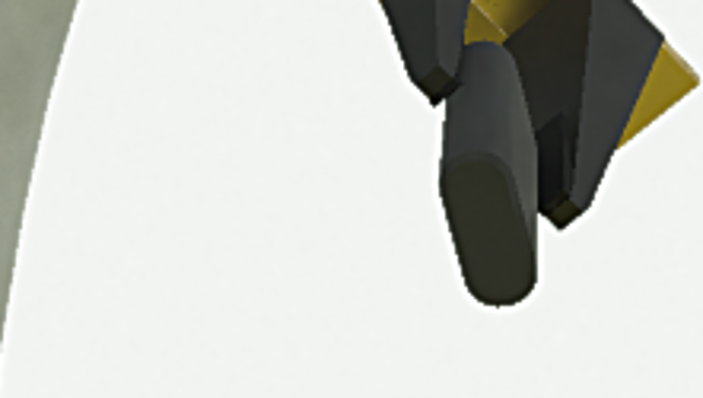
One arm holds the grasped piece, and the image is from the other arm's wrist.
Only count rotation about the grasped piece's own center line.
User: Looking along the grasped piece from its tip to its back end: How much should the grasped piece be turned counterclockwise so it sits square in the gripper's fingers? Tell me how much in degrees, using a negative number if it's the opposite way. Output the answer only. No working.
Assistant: 28
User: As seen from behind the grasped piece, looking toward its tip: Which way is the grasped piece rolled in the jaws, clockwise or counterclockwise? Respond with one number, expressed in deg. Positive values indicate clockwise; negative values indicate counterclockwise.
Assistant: -28
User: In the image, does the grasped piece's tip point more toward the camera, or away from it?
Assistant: toward
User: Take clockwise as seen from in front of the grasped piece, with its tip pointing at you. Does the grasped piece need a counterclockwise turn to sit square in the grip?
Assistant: yes
